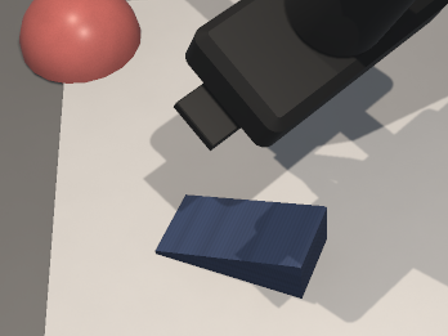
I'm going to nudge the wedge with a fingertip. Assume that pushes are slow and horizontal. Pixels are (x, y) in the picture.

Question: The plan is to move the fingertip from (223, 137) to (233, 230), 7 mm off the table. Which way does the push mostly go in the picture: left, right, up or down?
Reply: down

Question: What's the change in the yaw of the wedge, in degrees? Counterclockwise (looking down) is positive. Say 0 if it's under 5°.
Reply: 26
